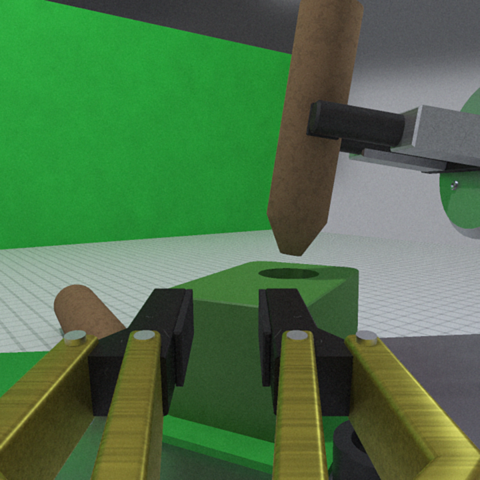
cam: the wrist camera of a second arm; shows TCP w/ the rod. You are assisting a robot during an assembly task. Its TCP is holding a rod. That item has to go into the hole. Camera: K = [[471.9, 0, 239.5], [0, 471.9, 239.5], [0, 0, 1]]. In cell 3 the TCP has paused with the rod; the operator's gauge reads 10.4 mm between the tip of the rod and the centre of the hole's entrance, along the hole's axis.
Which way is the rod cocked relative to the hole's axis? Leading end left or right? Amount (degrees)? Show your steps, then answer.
Leading end at [290, 254]
50 mm back along its center line: [307, 150]
If it were straight, that would be at [291, 149]
The difference has a component of 16.4 px right
At about 2.13 px/mm, that's 16.4 / 2.13 = 7.7 mm
Its tail end leans asin(7.7 / 50) = 9° that way, so its leading end points left
=> left, 9°
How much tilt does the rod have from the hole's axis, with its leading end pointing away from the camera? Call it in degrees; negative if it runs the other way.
-2
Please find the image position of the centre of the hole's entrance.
[288, 273]
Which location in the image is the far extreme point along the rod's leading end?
[290, 252]
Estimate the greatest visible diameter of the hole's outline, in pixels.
61 px
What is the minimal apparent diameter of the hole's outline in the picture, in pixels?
11 px
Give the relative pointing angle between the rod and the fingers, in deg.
90°
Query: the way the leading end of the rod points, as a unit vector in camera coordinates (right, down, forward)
[-0.15, 0.98, 0.10]
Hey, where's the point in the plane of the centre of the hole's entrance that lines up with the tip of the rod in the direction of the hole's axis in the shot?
[290, 275]
